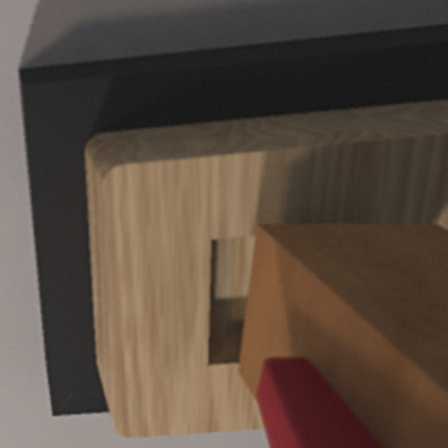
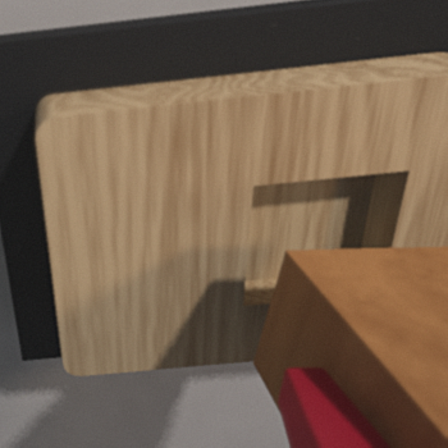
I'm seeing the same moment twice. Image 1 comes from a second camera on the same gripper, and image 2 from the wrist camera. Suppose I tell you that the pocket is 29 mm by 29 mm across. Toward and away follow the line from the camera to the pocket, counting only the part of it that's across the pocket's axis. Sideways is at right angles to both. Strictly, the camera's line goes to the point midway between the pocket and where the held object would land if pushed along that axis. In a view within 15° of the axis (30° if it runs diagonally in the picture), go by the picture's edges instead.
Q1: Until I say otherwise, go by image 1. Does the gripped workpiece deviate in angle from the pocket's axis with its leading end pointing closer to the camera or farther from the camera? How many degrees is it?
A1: Farther, 3 deg

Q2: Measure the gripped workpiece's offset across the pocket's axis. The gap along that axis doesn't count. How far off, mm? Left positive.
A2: -6 mm

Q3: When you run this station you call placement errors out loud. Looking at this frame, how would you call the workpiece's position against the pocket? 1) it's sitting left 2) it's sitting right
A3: 2

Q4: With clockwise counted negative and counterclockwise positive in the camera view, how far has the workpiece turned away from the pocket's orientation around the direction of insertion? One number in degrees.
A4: -5°

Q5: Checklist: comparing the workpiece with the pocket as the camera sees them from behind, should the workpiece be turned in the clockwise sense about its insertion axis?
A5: No

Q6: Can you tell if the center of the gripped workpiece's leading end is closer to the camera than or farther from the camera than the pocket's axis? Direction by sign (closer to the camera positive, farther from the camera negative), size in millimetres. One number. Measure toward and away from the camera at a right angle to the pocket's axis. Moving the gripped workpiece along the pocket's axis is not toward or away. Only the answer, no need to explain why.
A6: 5
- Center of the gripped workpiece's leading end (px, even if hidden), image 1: [330, 299]
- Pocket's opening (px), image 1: [286, 299]
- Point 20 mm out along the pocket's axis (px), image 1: [366, 390]
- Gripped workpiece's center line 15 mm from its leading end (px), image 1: [407, 369]
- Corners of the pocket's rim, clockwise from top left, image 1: [211, 239], [373, 225], [356, 354], [207, 365]
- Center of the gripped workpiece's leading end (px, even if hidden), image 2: [341, 306]
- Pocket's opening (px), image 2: [320, 242]
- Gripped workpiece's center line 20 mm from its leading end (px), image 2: [436, 415]
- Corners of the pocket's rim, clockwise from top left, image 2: [253, 186], [409, 170], [381, 293], [243, 305]
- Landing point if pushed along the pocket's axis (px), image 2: [310, 273]
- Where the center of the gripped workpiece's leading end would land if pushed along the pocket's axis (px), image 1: [295, 264]

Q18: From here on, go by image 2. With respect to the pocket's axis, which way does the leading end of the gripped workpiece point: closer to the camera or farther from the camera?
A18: Closer

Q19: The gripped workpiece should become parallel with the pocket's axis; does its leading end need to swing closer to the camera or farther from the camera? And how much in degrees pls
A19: Farther, 3 deg
